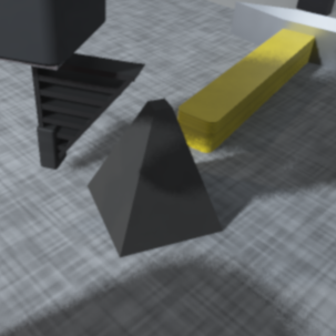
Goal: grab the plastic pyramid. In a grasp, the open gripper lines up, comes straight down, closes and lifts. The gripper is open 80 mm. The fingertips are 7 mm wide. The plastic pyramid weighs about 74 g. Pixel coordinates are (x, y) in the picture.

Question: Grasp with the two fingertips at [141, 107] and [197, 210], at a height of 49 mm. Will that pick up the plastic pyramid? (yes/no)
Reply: yes
